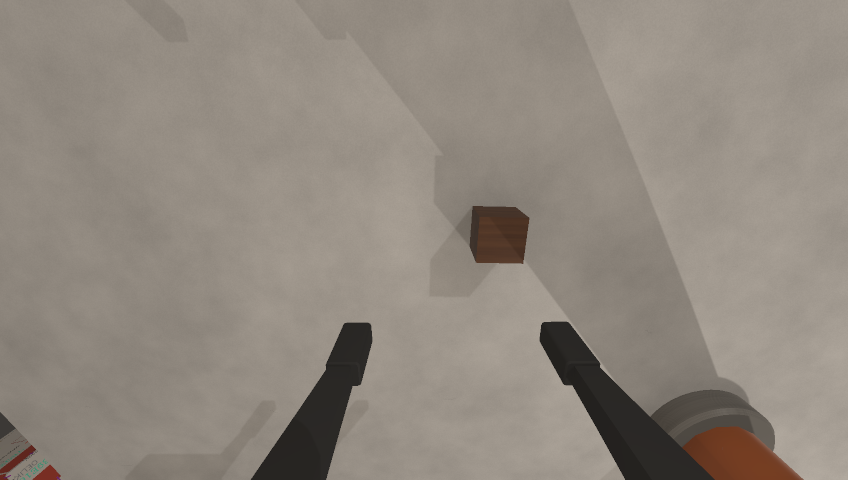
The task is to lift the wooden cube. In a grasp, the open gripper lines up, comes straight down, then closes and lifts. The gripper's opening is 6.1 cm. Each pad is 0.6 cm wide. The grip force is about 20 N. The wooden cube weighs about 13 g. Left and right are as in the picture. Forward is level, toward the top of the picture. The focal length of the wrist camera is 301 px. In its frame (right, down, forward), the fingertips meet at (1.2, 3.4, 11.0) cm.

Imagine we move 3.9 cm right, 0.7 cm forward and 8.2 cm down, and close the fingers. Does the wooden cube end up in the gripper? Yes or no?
Yes
